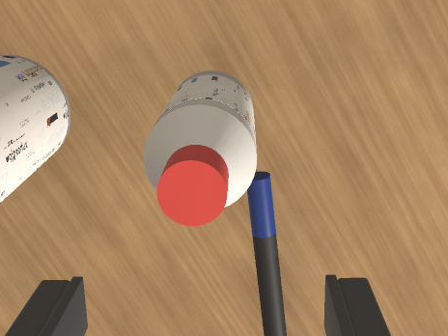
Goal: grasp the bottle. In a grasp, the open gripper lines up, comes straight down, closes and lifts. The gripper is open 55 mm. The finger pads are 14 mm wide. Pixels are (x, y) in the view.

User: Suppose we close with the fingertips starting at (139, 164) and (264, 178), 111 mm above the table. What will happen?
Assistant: It's held firmly, and lifts cleanly.
